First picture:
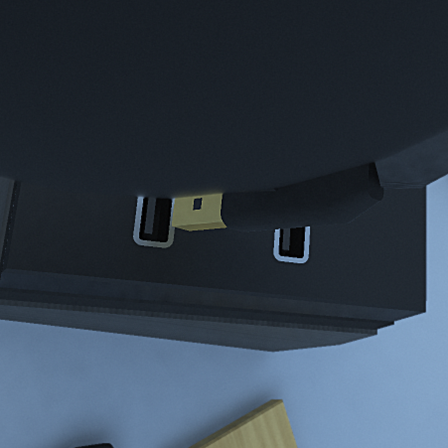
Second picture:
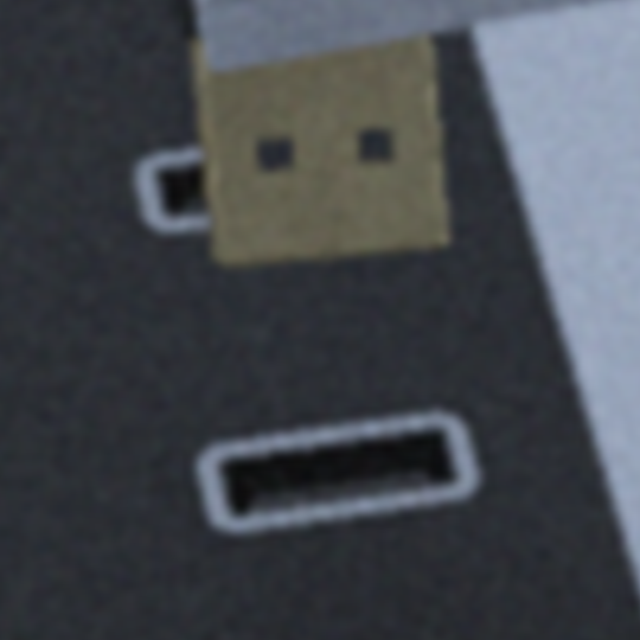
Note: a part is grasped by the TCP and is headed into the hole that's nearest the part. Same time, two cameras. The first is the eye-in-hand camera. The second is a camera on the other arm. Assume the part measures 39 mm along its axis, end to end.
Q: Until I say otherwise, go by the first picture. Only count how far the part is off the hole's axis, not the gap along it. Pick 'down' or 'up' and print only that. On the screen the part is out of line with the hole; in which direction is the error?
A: down
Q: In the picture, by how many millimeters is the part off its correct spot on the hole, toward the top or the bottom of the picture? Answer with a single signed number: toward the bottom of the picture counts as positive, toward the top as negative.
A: +1 mm
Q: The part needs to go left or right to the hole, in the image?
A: Left
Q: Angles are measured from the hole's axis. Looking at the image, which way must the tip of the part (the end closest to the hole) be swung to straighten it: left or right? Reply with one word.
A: right
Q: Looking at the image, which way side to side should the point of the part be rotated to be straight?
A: Right
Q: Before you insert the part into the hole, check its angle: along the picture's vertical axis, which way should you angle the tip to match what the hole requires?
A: Down
